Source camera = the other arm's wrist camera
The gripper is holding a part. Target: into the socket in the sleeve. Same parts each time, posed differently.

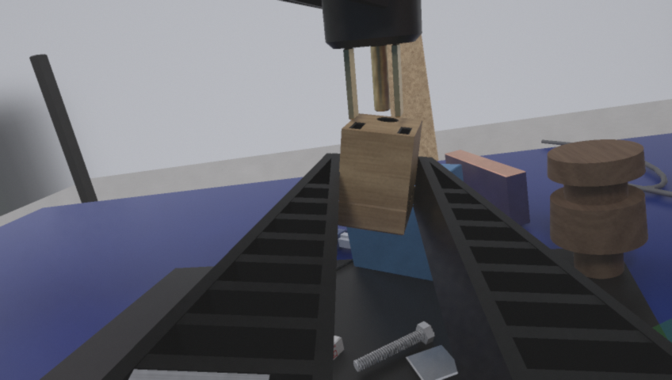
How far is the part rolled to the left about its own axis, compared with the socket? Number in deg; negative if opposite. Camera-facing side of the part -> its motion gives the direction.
-1
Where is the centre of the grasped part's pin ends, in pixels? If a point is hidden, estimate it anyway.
(379, 113)

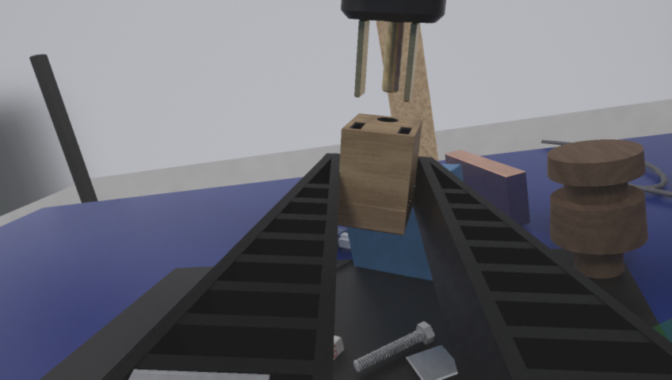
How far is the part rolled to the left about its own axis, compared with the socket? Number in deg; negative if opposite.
0
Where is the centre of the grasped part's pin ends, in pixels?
(386, 94)

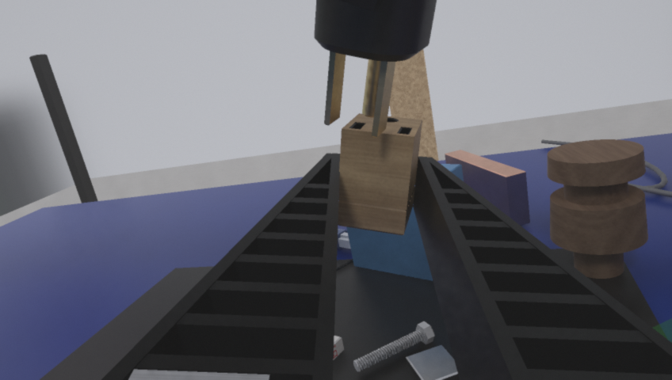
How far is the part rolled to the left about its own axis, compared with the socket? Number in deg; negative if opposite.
9
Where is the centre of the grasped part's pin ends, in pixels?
(362, 121)

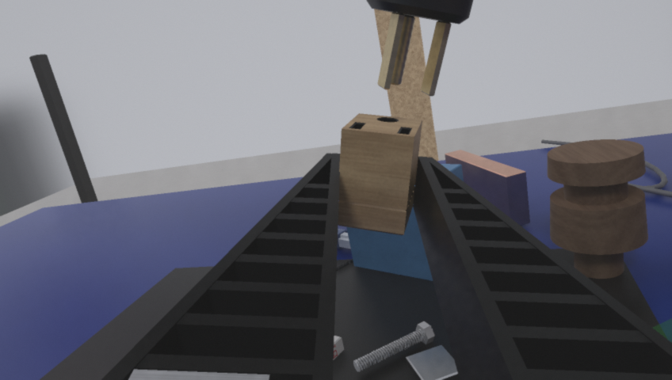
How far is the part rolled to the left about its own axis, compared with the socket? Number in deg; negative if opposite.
-27
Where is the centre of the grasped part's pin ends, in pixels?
(399, 87)
